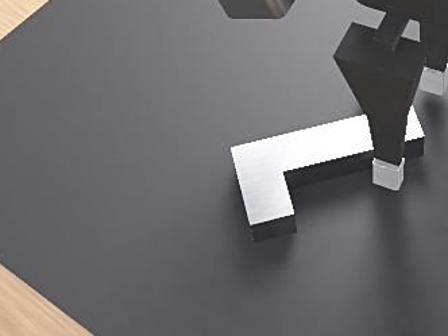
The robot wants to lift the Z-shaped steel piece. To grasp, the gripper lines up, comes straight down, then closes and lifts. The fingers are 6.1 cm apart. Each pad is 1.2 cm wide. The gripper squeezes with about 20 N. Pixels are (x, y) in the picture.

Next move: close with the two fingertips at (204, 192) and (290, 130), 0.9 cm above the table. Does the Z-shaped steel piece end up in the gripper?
No
